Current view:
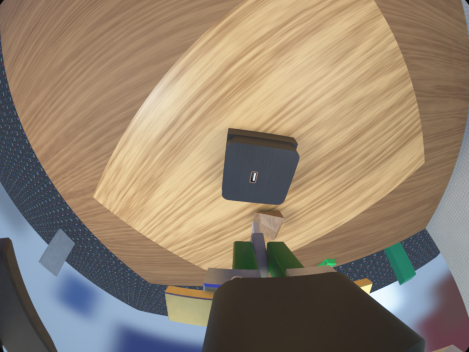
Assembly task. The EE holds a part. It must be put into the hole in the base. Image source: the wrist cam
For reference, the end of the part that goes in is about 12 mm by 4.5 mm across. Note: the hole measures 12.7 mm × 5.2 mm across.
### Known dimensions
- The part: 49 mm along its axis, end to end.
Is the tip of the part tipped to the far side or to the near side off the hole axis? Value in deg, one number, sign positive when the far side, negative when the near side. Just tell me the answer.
-5

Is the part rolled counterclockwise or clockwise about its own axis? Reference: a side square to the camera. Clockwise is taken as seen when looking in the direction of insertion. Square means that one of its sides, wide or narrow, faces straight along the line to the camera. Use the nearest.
clockwise

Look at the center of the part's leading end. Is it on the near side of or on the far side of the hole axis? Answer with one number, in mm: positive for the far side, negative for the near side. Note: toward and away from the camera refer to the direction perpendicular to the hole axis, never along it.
+7.5

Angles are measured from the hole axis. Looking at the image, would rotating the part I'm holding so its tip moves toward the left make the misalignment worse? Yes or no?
Yes

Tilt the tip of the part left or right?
Right

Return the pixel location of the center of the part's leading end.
(254, 225)

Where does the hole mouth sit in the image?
(253, 177)

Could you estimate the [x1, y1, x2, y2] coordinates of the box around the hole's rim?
[250, 171, 257, 182]

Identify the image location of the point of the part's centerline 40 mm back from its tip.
(260, 270)

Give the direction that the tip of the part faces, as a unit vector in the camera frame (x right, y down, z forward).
[-0.04, -0.62, 0.78]

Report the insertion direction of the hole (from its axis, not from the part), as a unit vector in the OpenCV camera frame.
[0.03, -0.56, 0.83]

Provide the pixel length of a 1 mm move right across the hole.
1.0

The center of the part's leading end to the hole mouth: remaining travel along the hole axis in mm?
58.2 mm

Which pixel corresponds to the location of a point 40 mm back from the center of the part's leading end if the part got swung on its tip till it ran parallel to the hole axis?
(256, 269)
